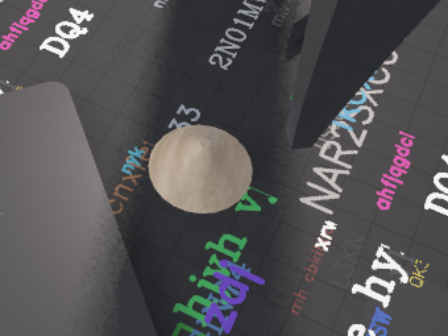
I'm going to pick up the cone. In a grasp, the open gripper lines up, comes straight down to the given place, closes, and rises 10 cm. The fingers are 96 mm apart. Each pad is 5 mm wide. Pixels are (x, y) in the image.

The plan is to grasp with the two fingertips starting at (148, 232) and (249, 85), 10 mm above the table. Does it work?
No.
